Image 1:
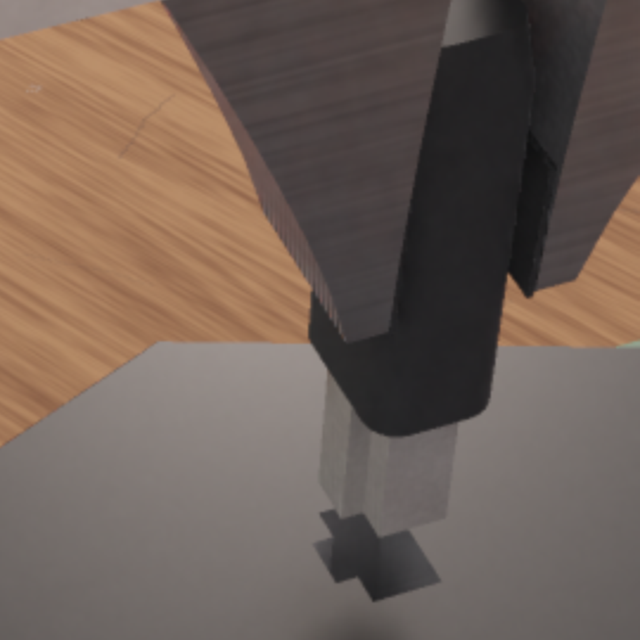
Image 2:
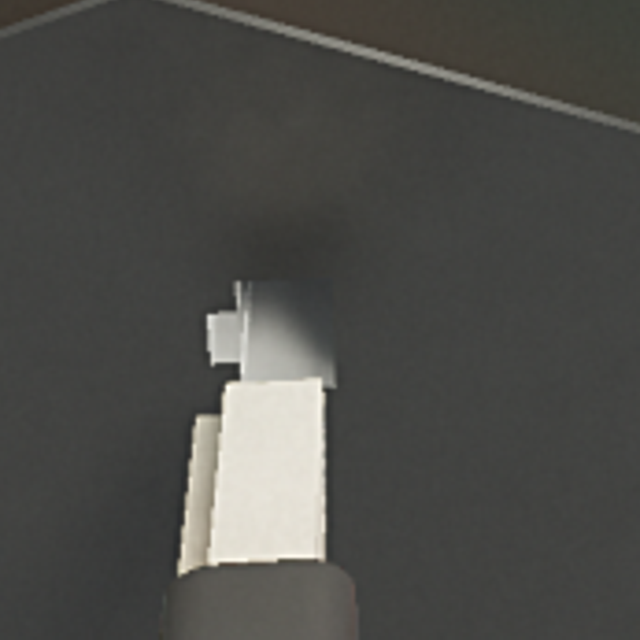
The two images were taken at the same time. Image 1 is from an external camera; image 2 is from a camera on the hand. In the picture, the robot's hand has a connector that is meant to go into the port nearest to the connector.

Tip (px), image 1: (384, 486)
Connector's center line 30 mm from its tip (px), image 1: (410, 241)
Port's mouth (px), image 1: (379, 546)
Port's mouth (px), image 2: (286, 335)
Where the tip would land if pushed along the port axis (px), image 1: (377, 547)

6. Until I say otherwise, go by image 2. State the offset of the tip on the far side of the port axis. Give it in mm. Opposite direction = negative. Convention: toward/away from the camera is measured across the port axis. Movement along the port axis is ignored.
0.1
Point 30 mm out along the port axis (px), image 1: (404, 314)
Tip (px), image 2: (277, 433)

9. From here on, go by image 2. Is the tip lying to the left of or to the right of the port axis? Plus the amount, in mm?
Left, 0.2 mm
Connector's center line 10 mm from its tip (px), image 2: (268, 563)
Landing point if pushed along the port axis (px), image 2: (284, 335)

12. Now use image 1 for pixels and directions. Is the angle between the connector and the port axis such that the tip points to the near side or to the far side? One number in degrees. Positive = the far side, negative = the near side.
0

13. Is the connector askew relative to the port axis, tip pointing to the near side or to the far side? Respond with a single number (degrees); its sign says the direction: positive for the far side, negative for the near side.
0
